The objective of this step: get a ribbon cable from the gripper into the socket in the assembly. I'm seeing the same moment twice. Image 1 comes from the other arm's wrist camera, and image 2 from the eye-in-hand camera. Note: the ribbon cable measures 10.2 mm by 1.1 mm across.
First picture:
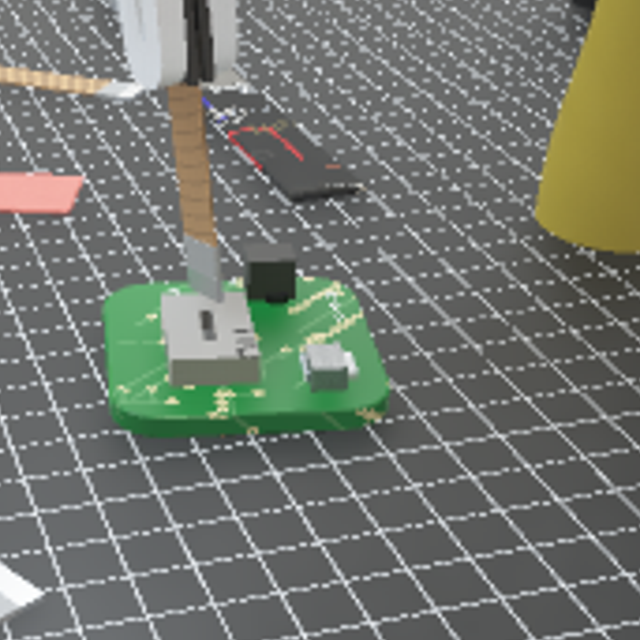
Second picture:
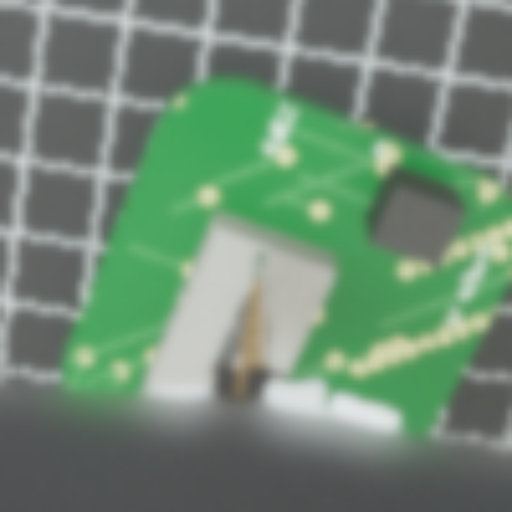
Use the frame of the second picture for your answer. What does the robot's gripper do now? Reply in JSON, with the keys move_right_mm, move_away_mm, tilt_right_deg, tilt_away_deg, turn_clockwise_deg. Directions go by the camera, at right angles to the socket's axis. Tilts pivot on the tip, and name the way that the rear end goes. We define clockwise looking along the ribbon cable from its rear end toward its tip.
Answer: {"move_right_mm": -3.0, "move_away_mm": 6.4, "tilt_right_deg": 3, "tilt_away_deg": 8, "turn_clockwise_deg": 26}
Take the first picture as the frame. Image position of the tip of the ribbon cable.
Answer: [206, 294]
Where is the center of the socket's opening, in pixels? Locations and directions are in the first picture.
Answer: [208, 324]
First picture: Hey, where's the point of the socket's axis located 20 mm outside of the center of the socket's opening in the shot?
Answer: [209, 214]
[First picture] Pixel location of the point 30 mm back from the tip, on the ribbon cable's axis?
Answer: [187, 124]
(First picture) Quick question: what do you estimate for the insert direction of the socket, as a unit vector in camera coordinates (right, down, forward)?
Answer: [0.03, 0.85, 0.52]
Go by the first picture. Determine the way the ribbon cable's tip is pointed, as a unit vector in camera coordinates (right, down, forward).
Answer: [0.14, 0.89, 0.43]
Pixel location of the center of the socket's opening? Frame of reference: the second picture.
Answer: [237, 336]
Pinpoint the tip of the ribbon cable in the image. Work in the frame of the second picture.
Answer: [263, 294]
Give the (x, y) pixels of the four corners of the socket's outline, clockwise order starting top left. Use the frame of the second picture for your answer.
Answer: [247, 293], [263, 299], [227, 378], [211, 372]
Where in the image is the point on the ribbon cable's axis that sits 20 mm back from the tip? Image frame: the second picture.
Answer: [255, 355]
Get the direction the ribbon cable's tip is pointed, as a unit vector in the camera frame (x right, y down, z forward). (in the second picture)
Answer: [0.04, -0.17, 0.98]
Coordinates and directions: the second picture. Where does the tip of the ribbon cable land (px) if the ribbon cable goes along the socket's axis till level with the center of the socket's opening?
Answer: [263, 286]
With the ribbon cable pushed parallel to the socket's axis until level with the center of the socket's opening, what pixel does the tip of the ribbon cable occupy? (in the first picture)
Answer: [206, 305]
